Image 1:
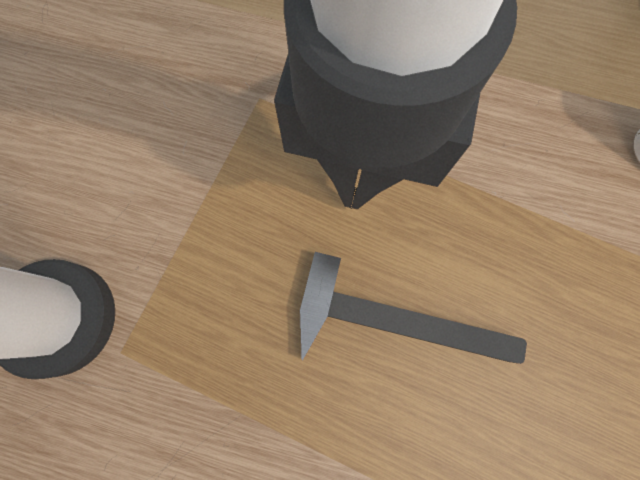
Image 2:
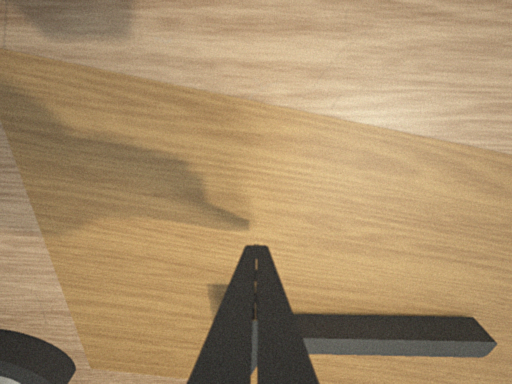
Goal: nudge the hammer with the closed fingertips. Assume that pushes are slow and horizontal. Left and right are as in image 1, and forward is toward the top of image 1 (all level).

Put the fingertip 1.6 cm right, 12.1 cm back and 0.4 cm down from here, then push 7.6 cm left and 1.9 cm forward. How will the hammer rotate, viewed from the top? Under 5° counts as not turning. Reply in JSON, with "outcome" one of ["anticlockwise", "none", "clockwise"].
{"outcome": "clockwise"}
